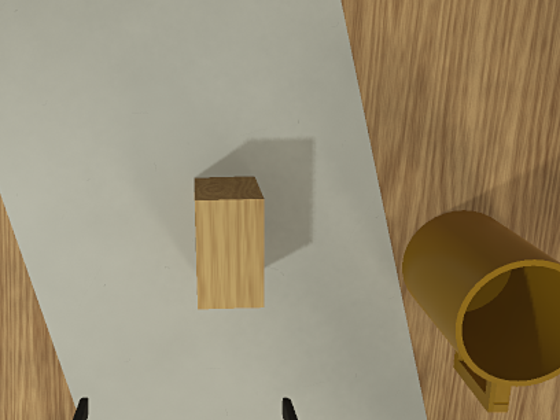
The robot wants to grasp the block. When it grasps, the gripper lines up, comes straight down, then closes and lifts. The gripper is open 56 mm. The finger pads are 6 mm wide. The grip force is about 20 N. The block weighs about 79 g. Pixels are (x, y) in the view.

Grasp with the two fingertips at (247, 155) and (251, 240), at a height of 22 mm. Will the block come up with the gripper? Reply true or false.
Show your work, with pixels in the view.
Way in: a finger hits the block at (251, 259).
Answer: false
